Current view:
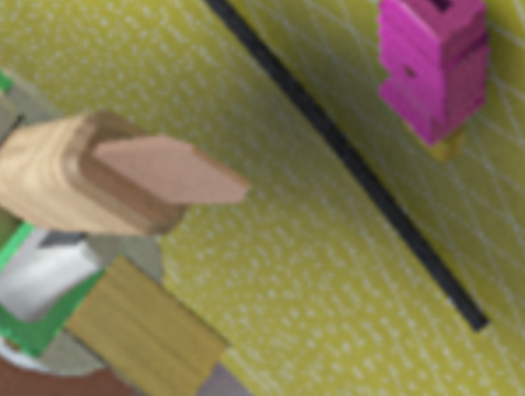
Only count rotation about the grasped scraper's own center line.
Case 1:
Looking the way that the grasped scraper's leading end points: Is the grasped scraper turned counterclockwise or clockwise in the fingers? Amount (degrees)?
clockwise, 7 deg
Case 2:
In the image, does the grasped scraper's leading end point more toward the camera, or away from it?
toward
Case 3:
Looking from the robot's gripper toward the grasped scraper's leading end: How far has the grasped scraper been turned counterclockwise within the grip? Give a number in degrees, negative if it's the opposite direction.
-7
